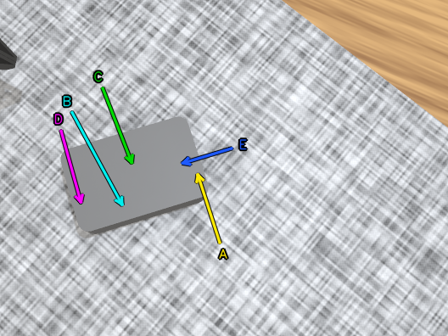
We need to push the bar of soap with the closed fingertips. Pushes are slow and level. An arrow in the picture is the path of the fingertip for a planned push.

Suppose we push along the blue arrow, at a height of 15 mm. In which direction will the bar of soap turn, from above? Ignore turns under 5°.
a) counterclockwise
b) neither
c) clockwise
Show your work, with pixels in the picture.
The push goes from (231, 148) to (182, 163).
In the picture, it goes mostly left.
The center of mass is at (135, 176).
The push's line passes through the center of mass.
Pushing left, through the center of mass, slides it with almost no turn.
Answer: b
